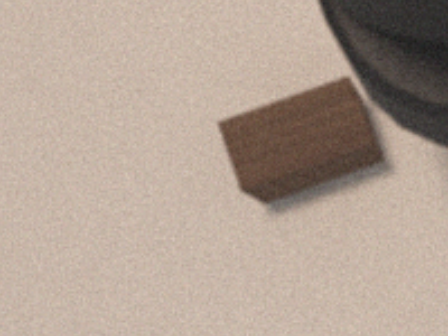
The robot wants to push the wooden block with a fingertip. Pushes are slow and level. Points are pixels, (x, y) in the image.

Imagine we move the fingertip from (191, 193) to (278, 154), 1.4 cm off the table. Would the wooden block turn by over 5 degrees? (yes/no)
no
